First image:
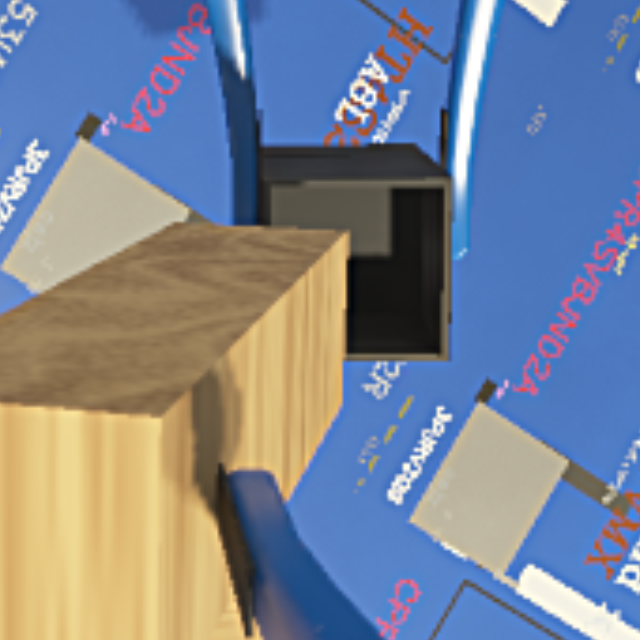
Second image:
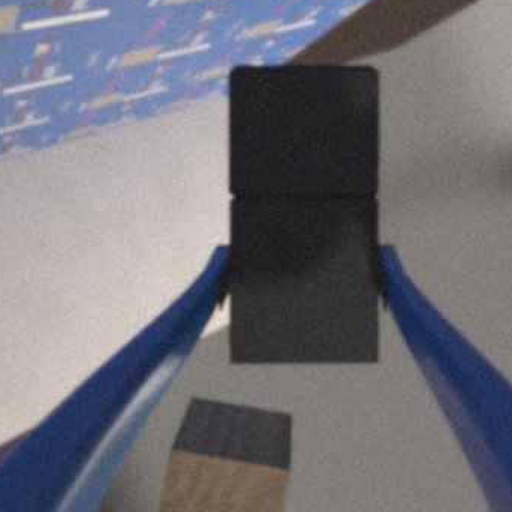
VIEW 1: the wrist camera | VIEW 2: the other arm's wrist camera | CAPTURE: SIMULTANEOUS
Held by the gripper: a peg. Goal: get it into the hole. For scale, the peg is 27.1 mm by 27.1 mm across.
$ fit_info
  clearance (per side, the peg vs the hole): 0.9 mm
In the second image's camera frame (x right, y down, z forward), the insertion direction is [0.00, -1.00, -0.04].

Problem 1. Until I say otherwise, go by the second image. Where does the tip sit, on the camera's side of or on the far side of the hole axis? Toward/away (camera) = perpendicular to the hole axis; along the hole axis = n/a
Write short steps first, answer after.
Tip at (237, 430), hole at (305, 339)
Gap along the axis ≈ 23.4 mm
Pushed straight in, it lands at (236, 335)
Its miss has a component of 5.3 px away from the camera
Scale that way ≈ 1.42 px/mm
Offset = 5.3 / 1.42 = 3.7 mm
So: Far side

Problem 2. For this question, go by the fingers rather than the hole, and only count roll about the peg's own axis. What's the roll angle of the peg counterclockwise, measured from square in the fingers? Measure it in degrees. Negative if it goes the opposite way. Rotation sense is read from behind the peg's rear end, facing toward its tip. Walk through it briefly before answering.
Across its tip, its midline runs from (182, 420) to (291, 439)
Square in the fingers, that would run from (182, 420) to (291, 439)
So it's rolled about 0°
So: 0

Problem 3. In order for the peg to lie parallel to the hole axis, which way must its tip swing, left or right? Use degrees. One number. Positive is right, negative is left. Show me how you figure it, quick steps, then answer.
Tip at (237, 430)
10 mm back along its center line: (229, 469)
If it were straight, that would be at (237, 470)
The difference has a component of 7.9 px left
At about 4.13 px/mm, that's 7.9 / 4.13 = 1.9 mm
Its rear end leans asin(1.9 / 10) = 11° that way, so its tip points right
So: -11

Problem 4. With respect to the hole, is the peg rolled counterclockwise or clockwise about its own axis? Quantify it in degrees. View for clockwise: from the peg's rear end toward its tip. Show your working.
Across its tip, its midline runs from (182, 420) to (291, 439)
Matched to the hole, that would run from (182, 419) to (291, 440)
So it's rolled about 2° clockwise
So: Clockwise, 2°
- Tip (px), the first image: (257, 313)
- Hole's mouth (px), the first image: (356, 271)
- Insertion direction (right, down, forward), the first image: [0.09, -0.17, 0.98]
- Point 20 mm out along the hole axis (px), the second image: (305, 421)
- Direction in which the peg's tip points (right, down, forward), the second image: [0.19, -0.98, -0.02]
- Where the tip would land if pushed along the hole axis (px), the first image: (257, 285)
